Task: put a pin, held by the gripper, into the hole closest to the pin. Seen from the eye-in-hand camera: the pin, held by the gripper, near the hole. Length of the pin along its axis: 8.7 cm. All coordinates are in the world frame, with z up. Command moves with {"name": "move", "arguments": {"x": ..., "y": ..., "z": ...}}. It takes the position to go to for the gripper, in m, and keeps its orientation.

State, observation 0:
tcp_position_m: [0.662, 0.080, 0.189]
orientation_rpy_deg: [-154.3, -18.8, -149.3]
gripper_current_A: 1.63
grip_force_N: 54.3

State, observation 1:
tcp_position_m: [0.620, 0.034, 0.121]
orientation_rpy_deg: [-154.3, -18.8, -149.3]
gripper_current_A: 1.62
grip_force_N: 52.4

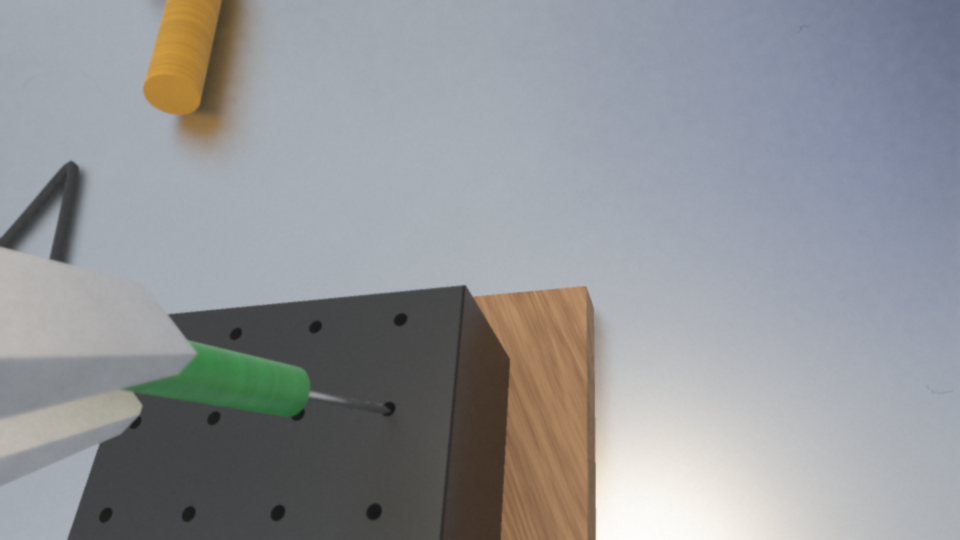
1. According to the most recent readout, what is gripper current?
1.62 A

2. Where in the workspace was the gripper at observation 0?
[0.662, 0.080, 0.189]
